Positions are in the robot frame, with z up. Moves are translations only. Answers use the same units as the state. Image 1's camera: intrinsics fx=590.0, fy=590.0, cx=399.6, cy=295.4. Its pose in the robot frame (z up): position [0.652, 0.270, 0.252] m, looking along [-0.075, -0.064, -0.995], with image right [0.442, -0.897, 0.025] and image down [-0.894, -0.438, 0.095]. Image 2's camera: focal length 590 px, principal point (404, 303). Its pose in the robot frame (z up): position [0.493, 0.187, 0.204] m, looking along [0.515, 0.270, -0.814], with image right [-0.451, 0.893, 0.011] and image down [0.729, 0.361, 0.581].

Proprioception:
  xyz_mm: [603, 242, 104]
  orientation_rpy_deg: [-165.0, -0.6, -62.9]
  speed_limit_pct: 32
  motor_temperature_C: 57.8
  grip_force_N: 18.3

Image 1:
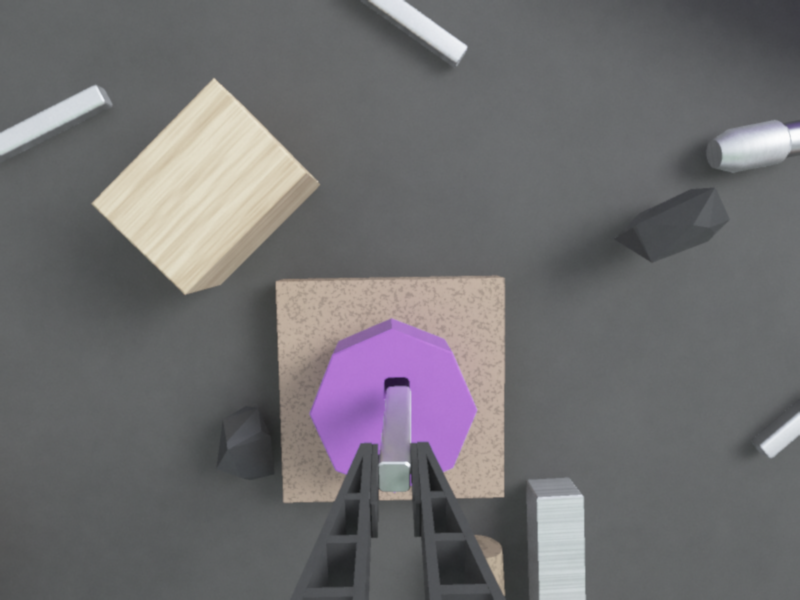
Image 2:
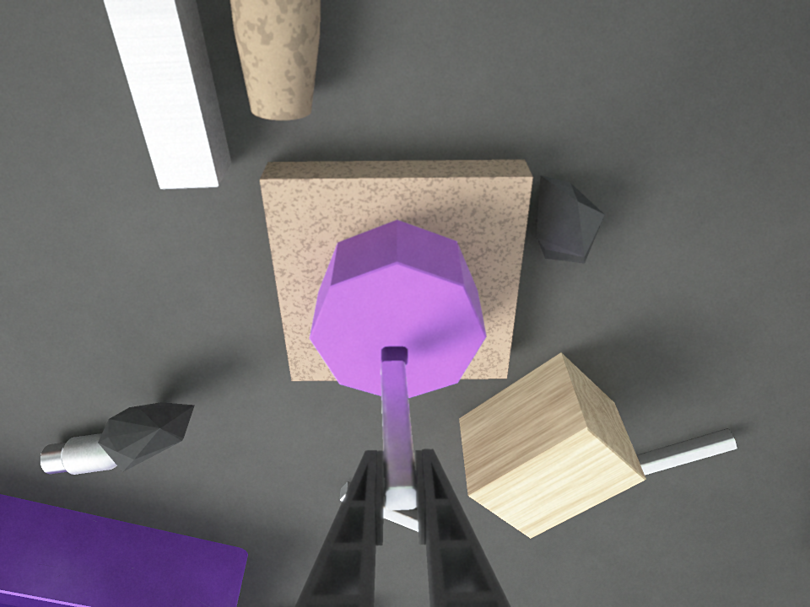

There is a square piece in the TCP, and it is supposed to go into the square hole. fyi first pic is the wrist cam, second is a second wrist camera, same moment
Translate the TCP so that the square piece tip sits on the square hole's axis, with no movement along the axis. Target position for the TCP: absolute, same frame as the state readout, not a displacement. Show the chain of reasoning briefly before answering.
Now at [603, 242, 104]
Move by [0, 1, 0]
x: 603 + 0 = 603
y: 242 + 1 = 243
z: 104 + 0 = 104
=> [603, 243, 104]
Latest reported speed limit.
32%
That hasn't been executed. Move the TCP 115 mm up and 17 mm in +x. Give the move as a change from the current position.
[17, 0, 115]
